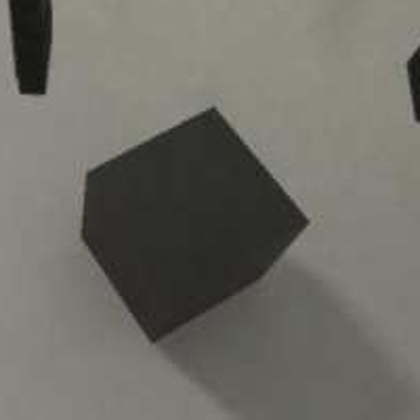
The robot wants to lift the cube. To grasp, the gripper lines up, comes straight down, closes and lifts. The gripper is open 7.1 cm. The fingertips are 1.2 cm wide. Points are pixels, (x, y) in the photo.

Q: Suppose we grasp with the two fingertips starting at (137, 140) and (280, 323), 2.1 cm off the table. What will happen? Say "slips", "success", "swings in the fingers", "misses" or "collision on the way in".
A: success
